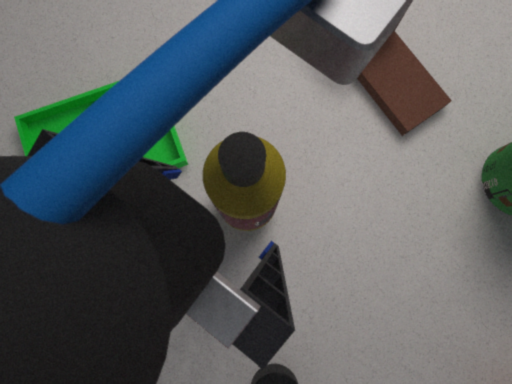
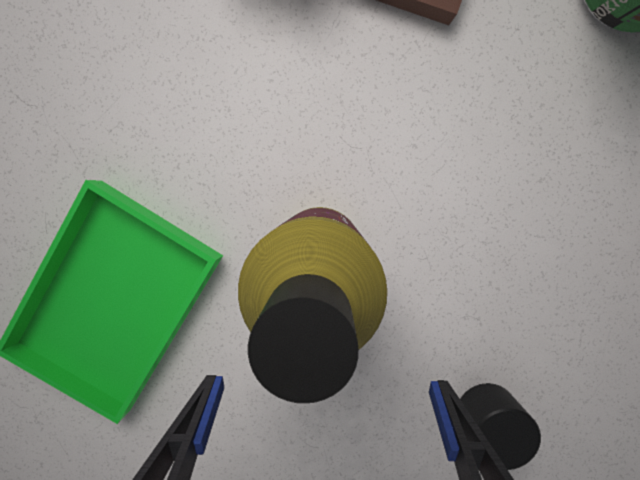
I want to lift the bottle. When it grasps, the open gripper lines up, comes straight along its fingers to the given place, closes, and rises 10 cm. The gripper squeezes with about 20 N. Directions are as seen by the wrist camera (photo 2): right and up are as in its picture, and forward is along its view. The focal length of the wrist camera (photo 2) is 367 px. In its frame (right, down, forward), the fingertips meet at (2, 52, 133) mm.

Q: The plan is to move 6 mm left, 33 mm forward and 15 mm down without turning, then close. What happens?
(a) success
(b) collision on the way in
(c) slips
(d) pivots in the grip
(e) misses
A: e

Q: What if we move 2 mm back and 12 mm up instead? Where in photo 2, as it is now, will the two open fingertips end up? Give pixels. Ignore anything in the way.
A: (222, 349) and (431, 354)

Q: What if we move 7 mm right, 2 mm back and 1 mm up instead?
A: (243, 380) and (452, 384)
